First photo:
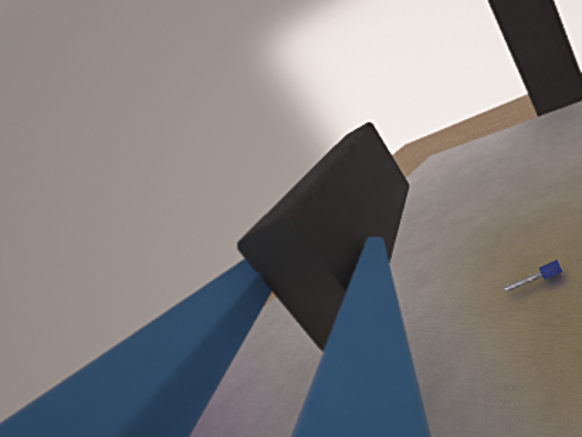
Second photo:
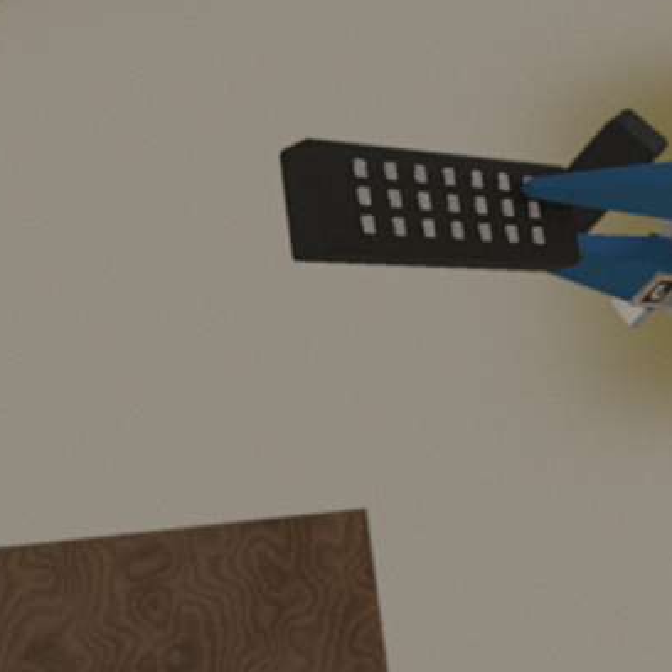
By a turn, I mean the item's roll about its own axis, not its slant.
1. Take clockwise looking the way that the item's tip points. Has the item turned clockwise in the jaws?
No
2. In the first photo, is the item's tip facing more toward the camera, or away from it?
Away
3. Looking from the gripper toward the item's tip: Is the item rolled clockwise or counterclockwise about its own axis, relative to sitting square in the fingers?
Counterclockwise
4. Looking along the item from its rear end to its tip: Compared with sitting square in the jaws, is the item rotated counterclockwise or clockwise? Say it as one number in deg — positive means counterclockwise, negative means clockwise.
30
